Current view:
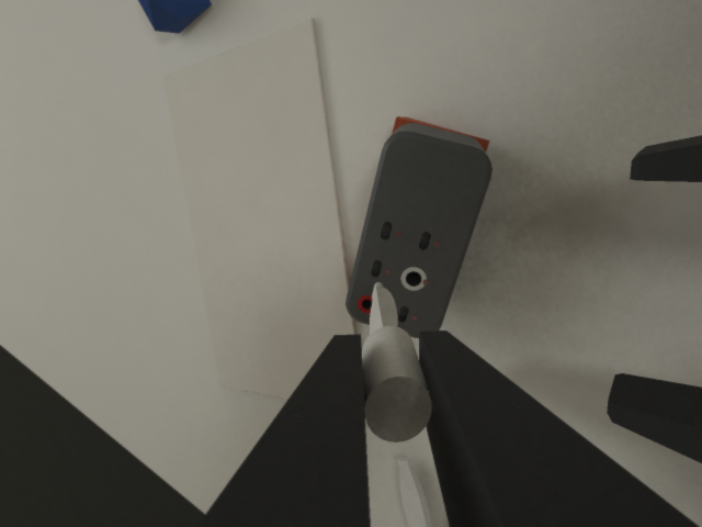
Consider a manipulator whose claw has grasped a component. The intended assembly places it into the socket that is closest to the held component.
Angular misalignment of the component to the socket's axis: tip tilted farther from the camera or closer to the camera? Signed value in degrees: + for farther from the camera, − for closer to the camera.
9
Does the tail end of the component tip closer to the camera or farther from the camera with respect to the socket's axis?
Closer
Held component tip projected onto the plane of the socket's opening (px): (382, 275)
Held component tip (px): (377, 291)
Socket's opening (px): (376, 268)
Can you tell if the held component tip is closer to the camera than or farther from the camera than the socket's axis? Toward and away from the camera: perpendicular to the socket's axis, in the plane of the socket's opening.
Farther
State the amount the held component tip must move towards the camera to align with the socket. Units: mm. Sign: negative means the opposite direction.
2
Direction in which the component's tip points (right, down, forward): [0.00, -0.25, 0.97]
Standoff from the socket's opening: 15 mm
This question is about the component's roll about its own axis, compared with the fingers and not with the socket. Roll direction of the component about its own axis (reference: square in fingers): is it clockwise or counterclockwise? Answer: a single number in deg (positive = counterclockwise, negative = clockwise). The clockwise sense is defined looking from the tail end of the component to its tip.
-15
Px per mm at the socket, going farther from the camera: 2.5
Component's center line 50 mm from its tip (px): (388, 354)
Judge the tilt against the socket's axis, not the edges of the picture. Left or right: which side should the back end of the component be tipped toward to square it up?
Left
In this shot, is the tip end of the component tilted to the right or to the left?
It's tilted to the left.
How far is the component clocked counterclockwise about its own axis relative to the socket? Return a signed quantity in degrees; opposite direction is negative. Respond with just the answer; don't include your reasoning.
1
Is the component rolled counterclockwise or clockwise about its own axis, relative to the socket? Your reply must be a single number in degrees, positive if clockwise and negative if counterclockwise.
-1
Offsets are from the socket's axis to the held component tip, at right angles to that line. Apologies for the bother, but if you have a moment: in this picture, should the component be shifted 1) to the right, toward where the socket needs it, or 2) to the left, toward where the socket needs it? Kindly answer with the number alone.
2
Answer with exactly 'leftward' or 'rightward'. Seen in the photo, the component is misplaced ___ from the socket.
rightward
